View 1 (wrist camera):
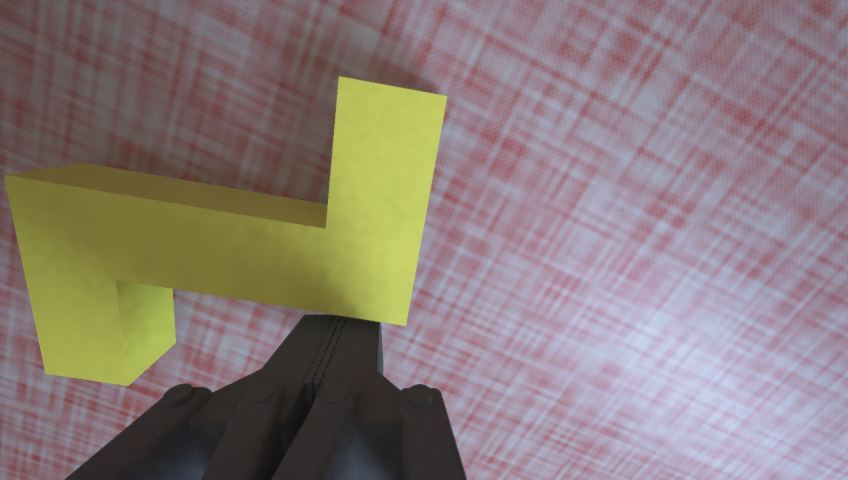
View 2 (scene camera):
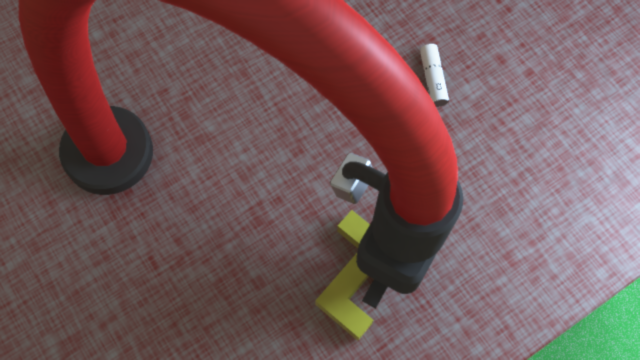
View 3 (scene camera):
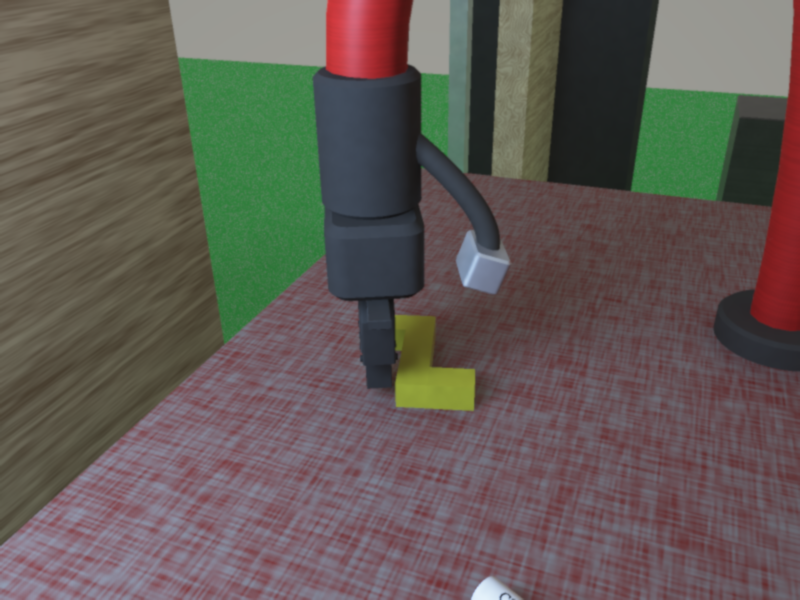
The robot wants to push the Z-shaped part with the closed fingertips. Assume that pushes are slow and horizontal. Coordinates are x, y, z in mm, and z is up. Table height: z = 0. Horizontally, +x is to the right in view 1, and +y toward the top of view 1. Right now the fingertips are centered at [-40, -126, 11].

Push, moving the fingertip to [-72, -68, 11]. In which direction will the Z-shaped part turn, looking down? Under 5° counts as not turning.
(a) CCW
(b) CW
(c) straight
a

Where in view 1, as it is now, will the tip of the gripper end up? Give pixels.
[176, 114]

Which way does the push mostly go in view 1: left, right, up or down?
up

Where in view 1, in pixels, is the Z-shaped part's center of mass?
[238, 241]
